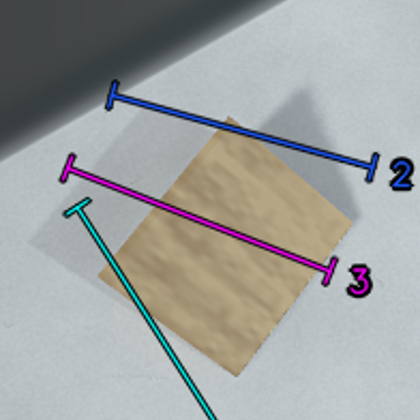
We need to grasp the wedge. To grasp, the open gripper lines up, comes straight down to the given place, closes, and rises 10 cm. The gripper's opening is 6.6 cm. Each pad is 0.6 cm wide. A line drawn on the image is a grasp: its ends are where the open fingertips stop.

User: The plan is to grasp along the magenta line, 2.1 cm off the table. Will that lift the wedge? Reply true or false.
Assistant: false
